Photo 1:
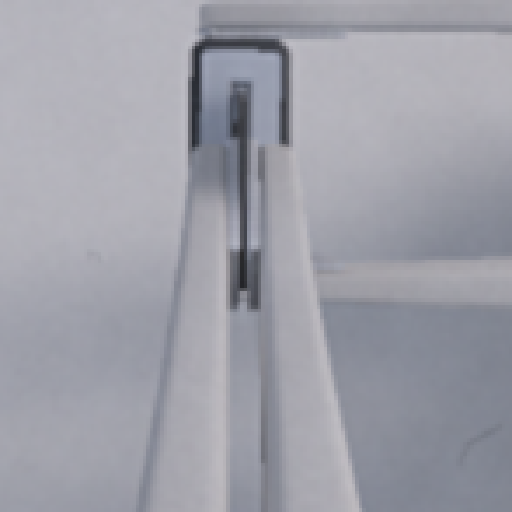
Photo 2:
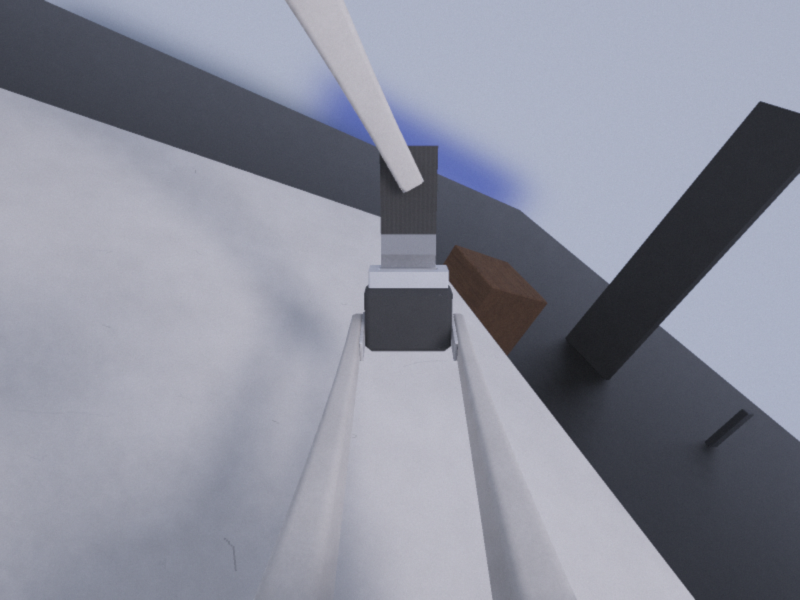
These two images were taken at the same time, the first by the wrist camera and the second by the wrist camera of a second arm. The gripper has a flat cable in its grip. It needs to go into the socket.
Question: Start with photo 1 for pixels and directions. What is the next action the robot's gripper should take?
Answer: It's lined up and straight, so slide it straight in.

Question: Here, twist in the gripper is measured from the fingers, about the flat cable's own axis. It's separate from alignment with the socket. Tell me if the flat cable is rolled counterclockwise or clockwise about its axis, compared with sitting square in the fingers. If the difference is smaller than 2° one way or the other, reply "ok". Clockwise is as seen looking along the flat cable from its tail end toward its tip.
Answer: ok
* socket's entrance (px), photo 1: [239, 162]
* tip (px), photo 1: [239, 162]
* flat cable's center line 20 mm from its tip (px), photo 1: [242, 179]
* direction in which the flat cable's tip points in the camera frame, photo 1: [0.00, -0.03, 1.00]
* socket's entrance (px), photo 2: [408, 268]
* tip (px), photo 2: [408, 267]
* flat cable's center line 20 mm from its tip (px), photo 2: [408, 199]
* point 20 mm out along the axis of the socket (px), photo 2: [408, 200]
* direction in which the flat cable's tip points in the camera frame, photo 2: [0.00, 0.95, 0.31]
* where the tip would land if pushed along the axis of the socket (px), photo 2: [408, 268]
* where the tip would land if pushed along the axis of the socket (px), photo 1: [239, 162]

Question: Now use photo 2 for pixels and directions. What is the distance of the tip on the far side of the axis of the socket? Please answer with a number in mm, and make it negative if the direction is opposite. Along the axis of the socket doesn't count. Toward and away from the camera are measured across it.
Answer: 0.0
